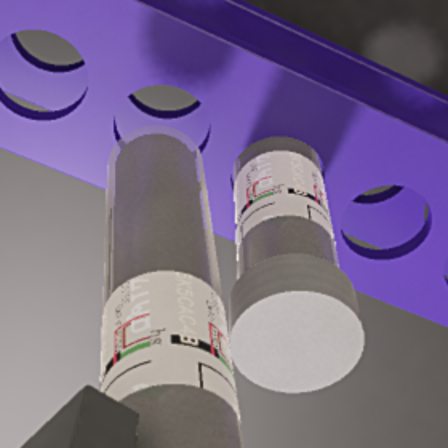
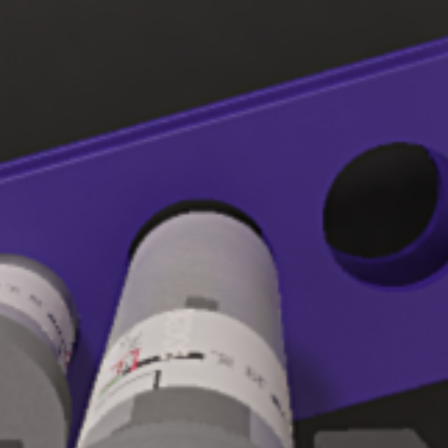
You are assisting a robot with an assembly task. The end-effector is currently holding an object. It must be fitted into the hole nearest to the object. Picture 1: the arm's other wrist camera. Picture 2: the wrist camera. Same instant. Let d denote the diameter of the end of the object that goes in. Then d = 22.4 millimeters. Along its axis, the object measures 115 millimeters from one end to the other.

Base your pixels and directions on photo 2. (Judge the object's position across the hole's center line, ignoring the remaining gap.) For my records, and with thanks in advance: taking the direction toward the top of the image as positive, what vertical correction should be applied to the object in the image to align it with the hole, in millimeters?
-1.3 mm

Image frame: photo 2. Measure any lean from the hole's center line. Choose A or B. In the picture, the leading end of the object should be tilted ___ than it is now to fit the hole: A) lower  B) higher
A

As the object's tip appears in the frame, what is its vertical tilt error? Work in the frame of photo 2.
Tip tilted up

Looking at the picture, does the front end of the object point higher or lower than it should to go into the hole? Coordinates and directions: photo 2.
higher

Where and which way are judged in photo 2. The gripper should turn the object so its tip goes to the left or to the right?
So the tip goes to the left.

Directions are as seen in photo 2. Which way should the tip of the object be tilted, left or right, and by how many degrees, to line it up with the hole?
Left, 2.9 degrees
